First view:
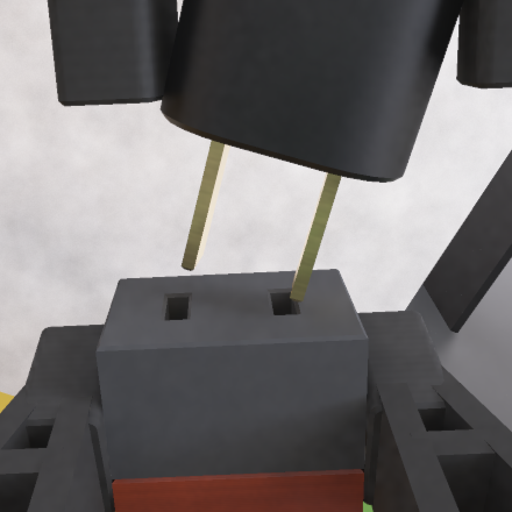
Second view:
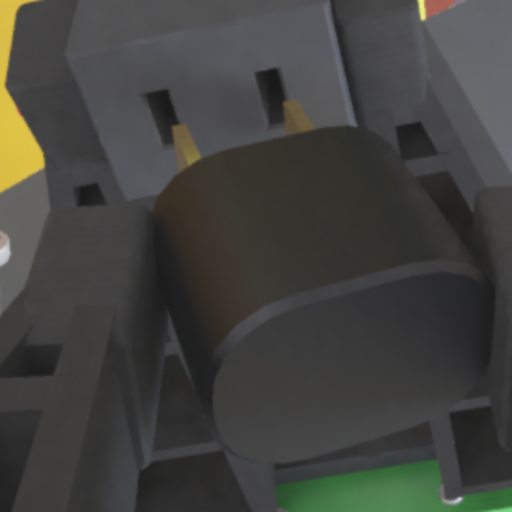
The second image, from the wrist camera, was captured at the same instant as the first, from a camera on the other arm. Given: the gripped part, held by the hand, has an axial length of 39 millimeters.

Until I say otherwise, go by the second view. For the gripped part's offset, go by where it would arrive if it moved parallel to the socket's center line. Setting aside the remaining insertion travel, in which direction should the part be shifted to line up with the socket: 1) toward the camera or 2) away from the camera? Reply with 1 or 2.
1
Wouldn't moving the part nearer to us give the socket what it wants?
Yes
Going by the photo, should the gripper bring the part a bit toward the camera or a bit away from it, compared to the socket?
A bit toward the camera, 0.8 mm.
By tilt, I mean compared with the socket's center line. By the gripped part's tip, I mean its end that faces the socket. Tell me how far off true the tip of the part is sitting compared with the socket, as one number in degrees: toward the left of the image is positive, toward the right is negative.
16°
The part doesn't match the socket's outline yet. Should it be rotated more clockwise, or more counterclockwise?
It should be rotated more counterclockwise.
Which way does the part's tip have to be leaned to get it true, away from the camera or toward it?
Toward
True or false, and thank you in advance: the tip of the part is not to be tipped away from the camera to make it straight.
True
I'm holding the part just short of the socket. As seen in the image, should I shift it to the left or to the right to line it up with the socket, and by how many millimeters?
To the left, 2.1 mm
